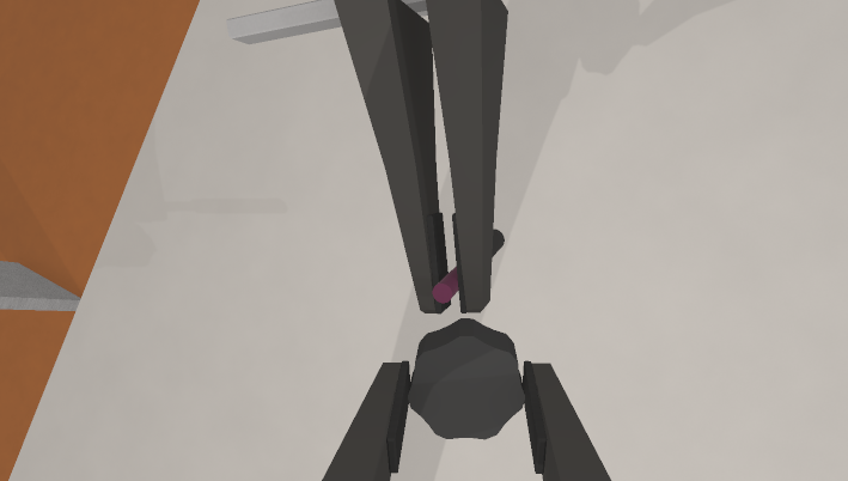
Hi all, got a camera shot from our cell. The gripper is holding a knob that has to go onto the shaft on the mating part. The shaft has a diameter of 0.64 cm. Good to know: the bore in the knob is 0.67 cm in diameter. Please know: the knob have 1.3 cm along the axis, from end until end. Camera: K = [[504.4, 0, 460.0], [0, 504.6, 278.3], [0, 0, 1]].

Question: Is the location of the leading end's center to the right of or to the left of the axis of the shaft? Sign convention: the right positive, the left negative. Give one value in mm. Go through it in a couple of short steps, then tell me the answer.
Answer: Leading end at [466, 368], shaft at [442, 293]
Gap along the axis ≈ 5.8 mm
Pushed straight on, it lands at [471, 360]
Its miss has a component of 28.7 px to the right
Scale that way ≈ 3.1 px/mm
Offset = 28.7 / 3.1 = 9.3 mm
Final answer: 9.3
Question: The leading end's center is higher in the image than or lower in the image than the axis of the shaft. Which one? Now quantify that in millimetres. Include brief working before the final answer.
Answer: Leading end at [466, 368], shaft at [442, 293]
Gap along the axis ≈ 5.8 mm
Pushed straight on, it lands at [471, 360]
Its miss has a component of 64.3 px toward the bottom of the picture
Scale that way ≈ 2.97 px/mm
Offset = 64.3 / 2.97 = 21.6 mm
Final answer: lower, 21.6 mm
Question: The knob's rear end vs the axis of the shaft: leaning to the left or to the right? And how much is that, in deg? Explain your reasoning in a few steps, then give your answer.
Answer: Leading end at [466, 368]
10 mm back along its center line: [466, 385]
If it were straight, that would be at [457, 384]
The difference has a component of 8.6 px to the right
At about 3.4 px/mm, that's 8.6 / 3.4 = 2.5 mm
Its rear end leans asin(2.5 / 10) = 14° that way, so its leading end points to the left
Final answer: right, 14°
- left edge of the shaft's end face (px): [432, 292]
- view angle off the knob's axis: 28°
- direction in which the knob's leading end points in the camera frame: [0.01, -0.30, 0.95]
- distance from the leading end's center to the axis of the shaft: 23.5 mm
